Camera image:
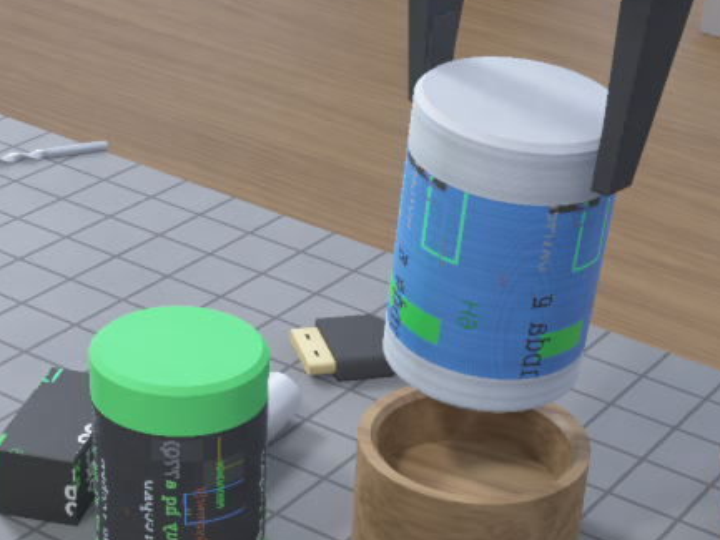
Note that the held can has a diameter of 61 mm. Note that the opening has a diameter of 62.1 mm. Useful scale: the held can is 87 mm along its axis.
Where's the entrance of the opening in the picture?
(474, 438)
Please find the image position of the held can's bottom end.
(481, 360)
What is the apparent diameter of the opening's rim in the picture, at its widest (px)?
196 px
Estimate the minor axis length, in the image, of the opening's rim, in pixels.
103 px
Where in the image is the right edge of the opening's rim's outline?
(572, 448)
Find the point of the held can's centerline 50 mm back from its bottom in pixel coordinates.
(504, 215)
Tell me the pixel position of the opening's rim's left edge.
(377, 428)
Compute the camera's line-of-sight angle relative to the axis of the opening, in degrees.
58°
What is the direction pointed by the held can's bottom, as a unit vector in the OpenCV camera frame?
[-0.14, 0.80, 0.58]
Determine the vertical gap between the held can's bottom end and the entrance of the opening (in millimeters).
27.6 mm
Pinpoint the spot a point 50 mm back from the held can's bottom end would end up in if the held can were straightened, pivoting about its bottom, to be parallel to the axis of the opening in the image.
(496, 211)
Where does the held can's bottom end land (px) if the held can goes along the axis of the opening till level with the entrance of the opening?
(473, 436)
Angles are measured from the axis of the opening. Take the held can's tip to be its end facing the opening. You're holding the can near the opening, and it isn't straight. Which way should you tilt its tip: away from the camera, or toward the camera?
toward
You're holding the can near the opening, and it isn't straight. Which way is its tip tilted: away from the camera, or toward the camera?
away
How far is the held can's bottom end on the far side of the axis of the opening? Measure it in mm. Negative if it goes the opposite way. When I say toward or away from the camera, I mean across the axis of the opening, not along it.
1.3
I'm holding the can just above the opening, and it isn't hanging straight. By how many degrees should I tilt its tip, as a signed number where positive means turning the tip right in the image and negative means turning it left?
3°
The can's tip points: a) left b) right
a
